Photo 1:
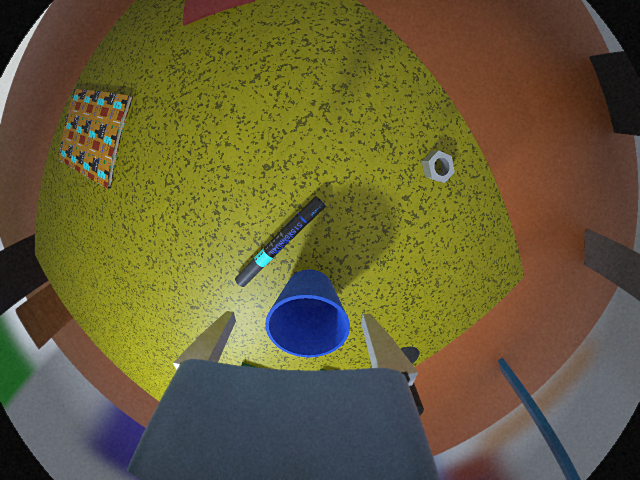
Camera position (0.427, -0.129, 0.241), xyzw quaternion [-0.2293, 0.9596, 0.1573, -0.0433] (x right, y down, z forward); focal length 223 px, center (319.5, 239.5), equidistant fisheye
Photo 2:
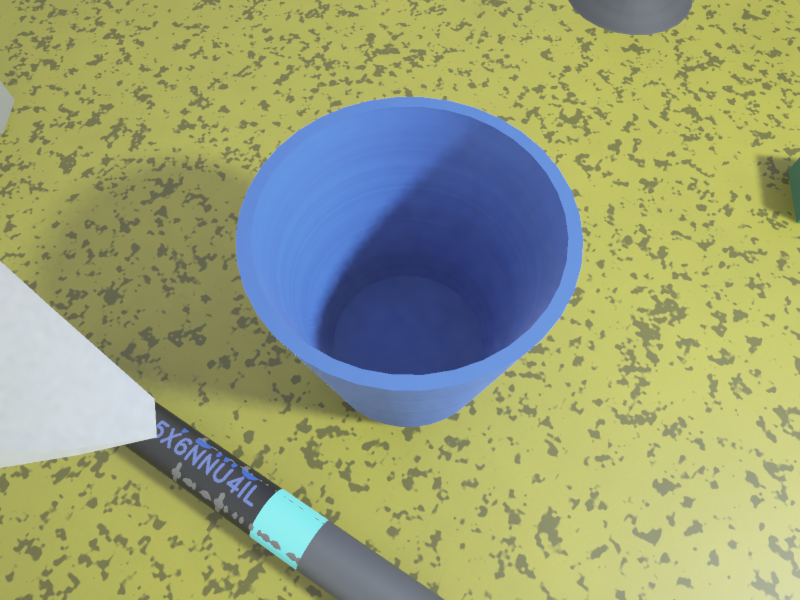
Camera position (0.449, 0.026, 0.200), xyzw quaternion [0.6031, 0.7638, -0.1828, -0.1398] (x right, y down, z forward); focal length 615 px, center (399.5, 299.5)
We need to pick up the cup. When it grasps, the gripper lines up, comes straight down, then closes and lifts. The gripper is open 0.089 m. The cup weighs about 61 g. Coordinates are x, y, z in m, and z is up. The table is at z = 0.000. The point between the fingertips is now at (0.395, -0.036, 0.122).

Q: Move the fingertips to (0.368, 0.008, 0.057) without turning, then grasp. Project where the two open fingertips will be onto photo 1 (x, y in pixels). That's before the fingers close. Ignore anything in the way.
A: (267, 316) and (351, 317)

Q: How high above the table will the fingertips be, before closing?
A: 0.057 m

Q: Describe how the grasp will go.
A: It's held firmly, and lifts cleanly.

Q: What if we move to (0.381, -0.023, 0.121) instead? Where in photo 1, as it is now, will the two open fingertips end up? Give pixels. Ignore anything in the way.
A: (248, 335) and (368, 336)

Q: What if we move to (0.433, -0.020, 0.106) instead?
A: (195, 296) and (303, 302)
